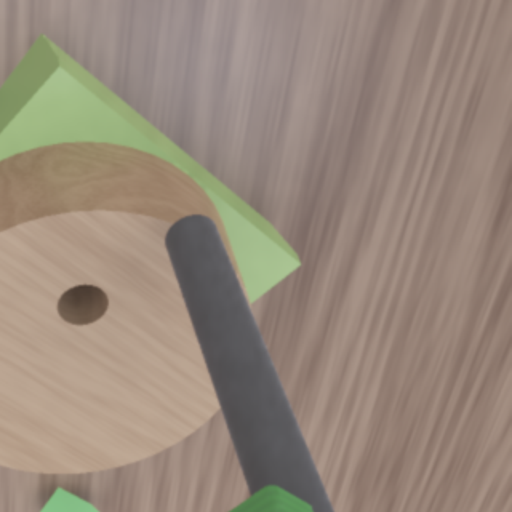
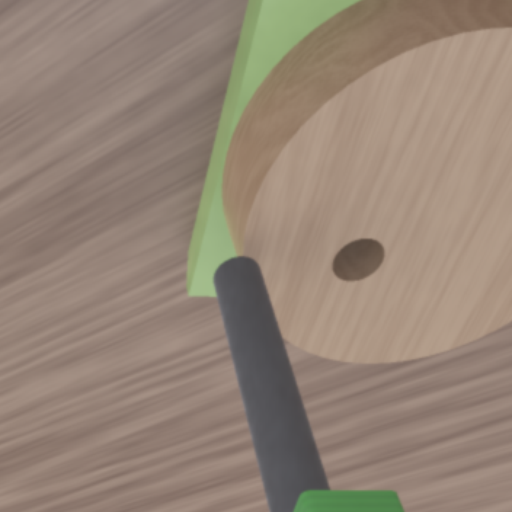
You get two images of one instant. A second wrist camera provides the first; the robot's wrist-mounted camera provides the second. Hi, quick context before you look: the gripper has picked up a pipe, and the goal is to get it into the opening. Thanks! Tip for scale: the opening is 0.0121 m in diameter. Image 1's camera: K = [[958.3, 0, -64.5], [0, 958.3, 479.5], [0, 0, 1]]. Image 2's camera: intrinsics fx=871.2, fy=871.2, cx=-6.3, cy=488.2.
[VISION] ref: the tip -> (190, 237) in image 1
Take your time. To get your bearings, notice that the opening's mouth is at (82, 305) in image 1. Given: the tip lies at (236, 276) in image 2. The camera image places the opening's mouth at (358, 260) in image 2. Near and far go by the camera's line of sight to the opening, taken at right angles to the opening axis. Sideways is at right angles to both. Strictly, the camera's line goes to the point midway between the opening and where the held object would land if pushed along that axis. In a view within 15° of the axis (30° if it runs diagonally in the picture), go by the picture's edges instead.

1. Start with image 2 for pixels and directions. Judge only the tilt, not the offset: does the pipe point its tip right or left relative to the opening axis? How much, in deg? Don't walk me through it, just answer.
right, 1°

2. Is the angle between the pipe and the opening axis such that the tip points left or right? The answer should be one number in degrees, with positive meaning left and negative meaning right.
-1

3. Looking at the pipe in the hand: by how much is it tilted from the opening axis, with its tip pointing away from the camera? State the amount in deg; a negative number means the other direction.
2

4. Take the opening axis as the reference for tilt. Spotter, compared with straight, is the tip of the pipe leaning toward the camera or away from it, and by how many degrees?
Away from the camera, 2°

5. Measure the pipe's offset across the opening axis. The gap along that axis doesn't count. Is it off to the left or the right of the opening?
left

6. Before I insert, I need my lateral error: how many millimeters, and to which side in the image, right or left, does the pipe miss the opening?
25.9 mm, left

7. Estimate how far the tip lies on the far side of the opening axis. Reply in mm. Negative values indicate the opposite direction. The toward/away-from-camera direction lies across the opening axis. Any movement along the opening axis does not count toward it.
-17.3

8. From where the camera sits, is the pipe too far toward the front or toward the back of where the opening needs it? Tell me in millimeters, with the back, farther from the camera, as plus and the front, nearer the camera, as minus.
-17.3 mm
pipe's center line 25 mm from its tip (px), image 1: (218, 311)
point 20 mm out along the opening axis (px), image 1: (91, 362)
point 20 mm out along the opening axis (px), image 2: (383, 311)
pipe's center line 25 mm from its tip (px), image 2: (255, 343)
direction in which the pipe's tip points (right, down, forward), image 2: [0.03, -0.73, 0.68]
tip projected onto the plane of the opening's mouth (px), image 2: (230, 255)
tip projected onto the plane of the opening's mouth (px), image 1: (184, 214)

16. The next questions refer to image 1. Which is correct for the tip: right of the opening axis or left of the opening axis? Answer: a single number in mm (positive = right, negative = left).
25.9

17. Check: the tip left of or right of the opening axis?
right

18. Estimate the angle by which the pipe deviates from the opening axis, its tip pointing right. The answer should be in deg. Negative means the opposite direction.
-2

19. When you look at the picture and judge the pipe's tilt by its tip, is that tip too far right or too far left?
The tip is too far left.
